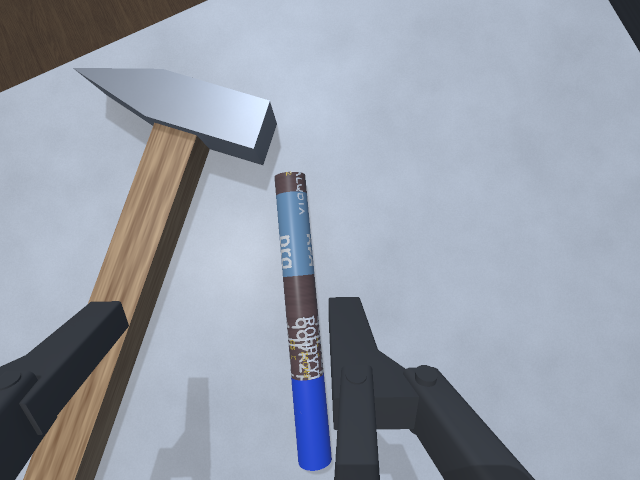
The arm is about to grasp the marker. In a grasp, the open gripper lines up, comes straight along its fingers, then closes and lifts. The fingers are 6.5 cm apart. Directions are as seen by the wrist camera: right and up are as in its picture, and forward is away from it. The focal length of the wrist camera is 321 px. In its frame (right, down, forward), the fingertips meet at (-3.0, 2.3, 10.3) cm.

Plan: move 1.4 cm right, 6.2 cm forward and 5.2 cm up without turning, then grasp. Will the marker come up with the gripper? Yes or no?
Yes

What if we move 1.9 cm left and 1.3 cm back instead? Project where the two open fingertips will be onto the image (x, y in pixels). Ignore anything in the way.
(31, 324) and (263, 320)

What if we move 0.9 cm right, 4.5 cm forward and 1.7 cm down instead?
(204, 329) and (345, 326)

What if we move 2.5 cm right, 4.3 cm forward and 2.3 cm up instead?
(237, 240) and (380, 238)

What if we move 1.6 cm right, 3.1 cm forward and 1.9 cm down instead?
(207, 342) and (364, 339)

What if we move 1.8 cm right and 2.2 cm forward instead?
(206, 301) and (373, 298)

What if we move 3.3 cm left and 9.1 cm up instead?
(22, 28) and (225, 24)
